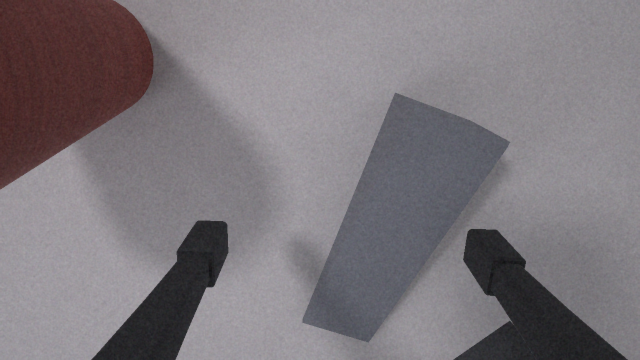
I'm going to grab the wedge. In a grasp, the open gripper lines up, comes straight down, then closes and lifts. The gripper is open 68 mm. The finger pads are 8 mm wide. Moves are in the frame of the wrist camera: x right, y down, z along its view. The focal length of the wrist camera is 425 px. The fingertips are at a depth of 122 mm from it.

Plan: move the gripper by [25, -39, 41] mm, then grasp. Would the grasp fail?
No.

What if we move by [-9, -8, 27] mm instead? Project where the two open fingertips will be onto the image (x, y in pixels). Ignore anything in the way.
[219, 204] and [414, 210]

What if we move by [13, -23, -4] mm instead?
[272, 155] and [517, 163]

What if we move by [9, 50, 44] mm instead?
[275, 350] and [448, 355]

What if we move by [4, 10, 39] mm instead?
[260, 250] and [439, 255]

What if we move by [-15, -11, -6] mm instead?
[168, 201] and [417, 208]

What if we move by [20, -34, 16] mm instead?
[299, 127] and [507, 134]
